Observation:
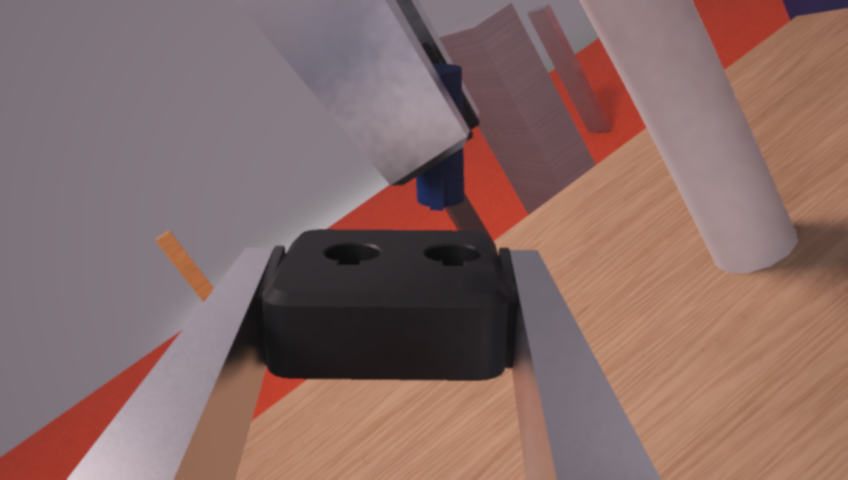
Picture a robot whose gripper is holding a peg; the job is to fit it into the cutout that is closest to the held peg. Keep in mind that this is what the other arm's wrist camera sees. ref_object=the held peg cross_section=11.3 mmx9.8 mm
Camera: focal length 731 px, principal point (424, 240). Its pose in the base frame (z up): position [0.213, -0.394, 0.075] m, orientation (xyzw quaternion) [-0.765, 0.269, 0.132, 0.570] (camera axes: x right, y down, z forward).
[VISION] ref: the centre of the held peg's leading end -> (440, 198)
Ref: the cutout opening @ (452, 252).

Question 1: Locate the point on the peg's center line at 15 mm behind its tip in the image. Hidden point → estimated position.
(438, 127)
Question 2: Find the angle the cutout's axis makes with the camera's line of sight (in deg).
71
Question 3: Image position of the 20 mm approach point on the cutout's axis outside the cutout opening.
(454, 154)
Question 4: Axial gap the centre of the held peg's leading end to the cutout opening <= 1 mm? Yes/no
no
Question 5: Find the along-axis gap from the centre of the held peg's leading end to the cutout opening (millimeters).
9.8
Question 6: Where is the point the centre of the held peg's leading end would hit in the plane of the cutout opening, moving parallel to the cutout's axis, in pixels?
(440, 244)
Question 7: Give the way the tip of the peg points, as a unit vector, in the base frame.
[-0.43, 0.19, -0.88]
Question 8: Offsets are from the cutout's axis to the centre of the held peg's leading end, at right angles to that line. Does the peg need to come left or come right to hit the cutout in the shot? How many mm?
Right, 2.6 mm
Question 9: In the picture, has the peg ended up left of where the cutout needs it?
Yes
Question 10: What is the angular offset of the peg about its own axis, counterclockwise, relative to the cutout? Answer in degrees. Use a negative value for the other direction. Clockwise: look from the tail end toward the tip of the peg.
-8
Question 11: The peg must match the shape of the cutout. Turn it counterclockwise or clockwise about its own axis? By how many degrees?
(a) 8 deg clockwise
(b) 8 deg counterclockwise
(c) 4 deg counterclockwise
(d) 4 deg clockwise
b
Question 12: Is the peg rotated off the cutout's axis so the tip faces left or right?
right
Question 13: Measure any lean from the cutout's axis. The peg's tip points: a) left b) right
b
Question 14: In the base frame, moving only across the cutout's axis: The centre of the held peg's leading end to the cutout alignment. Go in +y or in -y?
-y
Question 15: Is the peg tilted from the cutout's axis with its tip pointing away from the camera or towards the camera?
away
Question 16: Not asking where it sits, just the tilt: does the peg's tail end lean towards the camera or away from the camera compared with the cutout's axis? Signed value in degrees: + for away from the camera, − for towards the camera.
-6
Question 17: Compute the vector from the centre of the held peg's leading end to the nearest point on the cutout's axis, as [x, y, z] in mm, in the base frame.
[0.5, -5.7, -1.0]
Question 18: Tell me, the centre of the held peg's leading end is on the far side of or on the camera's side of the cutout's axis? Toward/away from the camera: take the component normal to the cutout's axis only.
far side
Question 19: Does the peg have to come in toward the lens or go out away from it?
in
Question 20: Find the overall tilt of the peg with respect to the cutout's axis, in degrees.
7
